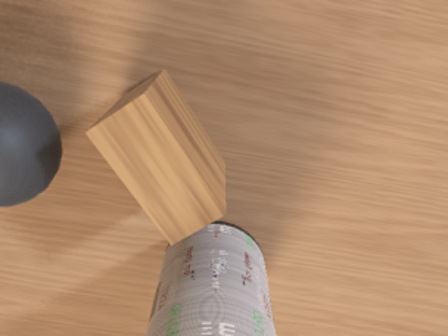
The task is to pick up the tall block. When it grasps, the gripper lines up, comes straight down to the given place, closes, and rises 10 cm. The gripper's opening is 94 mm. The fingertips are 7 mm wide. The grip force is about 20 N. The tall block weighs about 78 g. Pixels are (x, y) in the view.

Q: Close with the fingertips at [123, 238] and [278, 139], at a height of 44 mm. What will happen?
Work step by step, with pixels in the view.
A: Way in: clear.
The fingers overlap it by 30 mm from their tips.
Width at the pads: 28 mm
Once gripped, the pads press on it head-on.
Weight: about 78 g
Center of mass: [167, 150], 24 mm horizontally from the middle of where it's gripped
The pads can hold that.
Answer: It's held firmly, and lifts cleanly.
